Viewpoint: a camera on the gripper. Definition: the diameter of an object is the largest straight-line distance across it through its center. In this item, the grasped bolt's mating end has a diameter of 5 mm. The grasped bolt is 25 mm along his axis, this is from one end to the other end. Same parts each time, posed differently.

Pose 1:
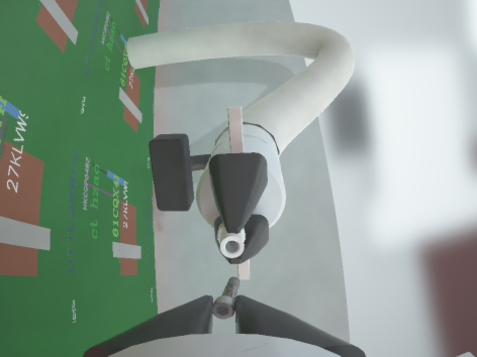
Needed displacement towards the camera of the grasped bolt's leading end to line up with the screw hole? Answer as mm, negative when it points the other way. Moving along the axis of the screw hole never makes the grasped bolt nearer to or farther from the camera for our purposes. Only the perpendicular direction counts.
+6
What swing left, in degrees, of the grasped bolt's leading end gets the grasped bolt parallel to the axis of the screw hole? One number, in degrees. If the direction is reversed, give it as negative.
+10.6
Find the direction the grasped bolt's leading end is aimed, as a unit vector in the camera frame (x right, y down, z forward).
[0.18, 0.07, 0.98]
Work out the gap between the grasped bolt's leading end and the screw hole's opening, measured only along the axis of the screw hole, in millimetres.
25

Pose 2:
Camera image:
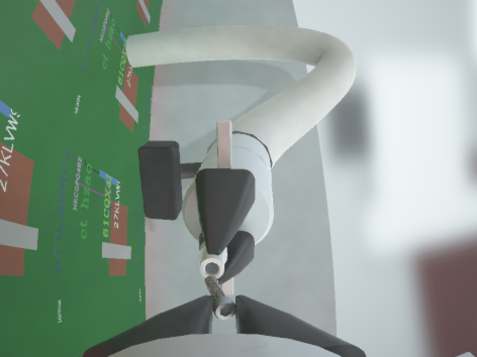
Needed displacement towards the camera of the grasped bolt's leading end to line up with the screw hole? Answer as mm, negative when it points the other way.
-4
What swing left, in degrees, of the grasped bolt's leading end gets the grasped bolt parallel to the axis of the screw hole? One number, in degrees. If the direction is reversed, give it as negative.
-13.8
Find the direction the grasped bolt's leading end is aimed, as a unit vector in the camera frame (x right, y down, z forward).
[-0.25, 0.02, 0.97]
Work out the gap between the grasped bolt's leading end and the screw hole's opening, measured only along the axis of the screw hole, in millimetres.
18

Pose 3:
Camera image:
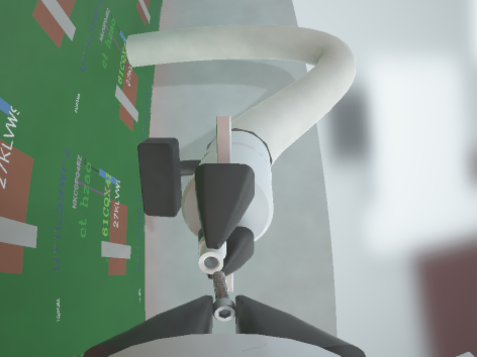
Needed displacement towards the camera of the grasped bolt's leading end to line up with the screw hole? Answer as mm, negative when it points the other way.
-2
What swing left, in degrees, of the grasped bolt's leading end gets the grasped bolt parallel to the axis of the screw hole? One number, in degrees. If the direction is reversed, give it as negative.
-6.1
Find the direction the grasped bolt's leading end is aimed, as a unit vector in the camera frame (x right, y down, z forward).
[-0.11, -0.10, 0.99]
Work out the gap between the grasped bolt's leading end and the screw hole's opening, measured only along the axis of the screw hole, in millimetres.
18

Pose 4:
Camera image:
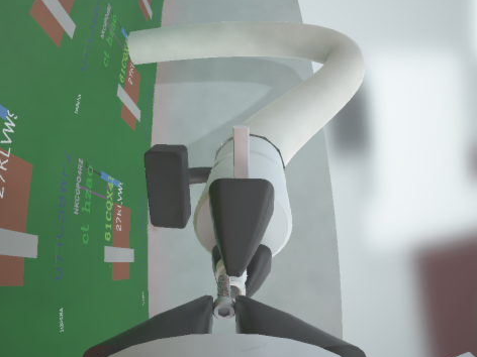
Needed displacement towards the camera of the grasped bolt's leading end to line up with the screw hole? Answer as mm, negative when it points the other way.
-8
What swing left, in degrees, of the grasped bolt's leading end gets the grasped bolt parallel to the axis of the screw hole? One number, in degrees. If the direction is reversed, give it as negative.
0.0
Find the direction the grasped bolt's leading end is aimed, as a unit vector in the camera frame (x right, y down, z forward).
[-0.01, 0.01, 1.00]
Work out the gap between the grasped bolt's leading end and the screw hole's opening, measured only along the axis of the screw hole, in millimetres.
2

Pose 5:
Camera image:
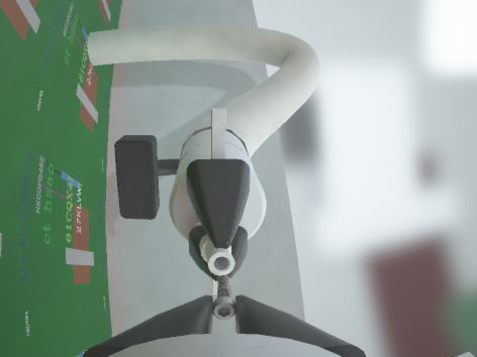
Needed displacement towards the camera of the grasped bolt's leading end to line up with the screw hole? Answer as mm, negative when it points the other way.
+4
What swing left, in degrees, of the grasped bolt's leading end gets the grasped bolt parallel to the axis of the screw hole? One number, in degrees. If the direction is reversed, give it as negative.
+8.9
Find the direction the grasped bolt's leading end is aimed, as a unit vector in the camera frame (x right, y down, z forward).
[-0.01, 0.02, 1.00]
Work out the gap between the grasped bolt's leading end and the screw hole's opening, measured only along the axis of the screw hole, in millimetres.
7

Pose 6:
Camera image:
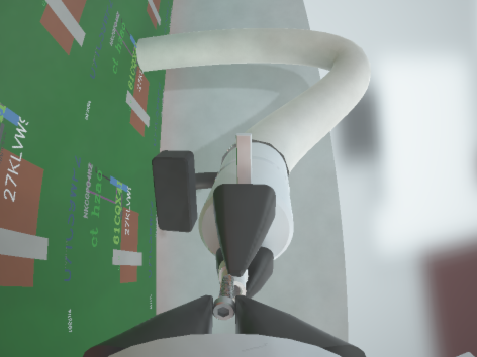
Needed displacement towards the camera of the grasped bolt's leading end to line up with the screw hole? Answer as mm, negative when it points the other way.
-11
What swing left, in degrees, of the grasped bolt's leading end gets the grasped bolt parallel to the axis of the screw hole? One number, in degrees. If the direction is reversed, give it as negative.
+3.0
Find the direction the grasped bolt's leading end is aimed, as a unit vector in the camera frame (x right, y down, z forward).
[0.07, 0.02, 1.00]
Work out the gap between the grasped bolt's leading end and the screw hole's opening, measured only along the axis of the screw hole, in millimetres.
9

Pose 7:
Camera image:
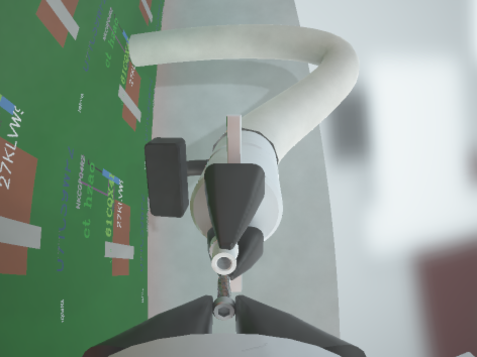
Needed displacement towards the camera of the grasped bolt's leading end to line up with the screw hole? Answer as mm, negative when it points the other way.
0
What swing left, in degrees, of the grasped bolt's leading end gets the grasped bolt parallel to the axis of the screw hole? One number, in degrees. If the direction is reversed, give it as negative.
0.0
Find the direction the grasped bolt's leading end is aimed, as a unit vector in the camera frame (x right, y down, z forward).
[-0.01, 0.02, 1.00]
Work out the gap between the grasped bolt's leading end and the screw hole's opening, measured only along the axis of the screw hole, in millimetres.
16

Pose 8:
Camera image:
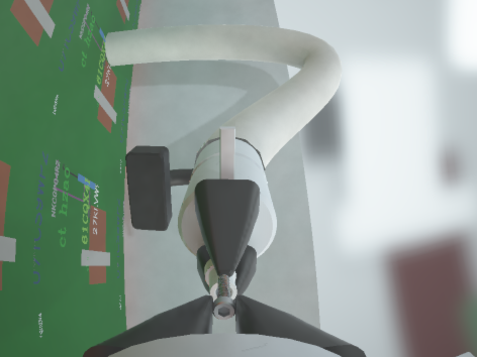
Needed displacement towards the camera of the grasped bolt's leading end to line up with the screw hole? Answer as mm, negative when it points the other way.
-7
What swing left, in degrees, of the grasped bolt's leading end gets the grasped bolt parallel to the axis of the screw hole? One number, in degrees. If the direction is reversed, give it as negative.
+4.9
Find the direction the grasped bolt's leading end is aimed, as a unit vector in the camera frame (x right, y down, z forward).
[-0.01, 0.02, 1.00]
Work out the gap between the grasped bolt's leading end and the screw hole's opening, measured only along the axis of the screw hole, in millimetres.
2
